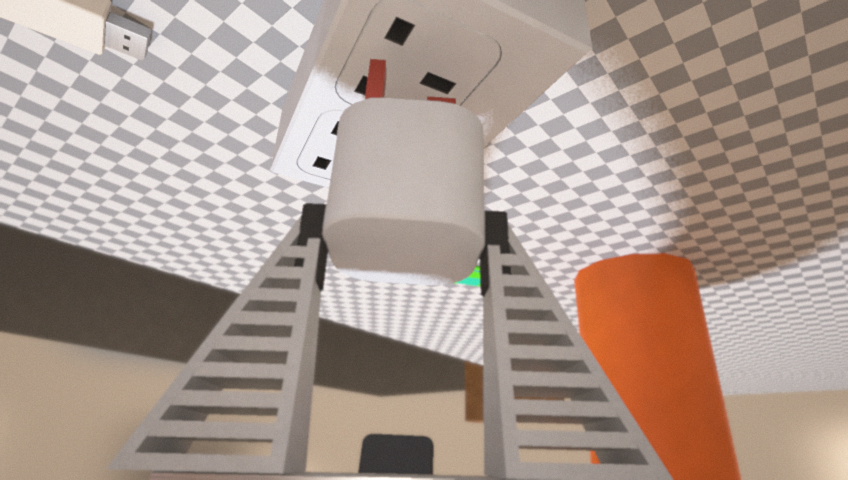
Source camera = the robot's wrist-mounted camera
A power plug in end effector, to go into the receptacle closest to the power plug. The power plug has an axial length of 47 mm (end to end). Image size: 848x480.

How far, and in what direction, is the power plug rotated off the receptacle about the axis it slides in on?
24 degrees counterclockwise
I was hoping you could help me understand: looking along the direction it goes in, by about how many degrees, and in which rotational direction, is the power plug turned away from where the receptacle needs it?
24° counterclockwise
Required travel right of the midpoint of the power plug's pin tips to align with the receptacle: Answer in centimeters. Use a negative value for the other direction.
0.0
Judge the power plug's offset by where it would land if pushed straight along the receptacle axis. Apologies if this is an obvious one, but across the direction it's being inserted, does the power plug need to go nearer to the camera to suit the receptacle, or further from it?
nearer
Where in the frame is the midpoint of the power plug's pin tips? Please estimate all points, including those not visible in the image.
(414, 99)
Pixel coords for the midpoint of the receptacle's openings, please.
(414, 73)
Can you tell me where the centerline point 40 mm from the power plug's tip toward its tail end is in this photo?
(405, 228)
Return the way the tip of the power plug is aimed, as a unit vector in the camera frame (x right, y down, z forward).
[0.05, -0.90, 0.43]
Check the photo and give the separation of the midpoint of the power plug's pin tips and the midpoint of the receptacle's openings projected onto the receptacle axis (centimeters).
0.5 cm
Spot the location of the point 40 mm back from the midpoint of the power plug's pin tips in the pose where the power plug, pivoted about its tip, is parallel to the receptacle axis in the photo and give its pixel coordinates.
(407, 228)
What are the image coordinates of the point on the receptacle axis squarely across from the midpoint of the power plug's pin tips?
(413, 88)
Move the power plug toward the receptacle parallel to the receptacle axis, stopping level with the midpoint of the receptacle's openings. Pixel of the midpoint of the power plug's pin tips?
(414, 84)
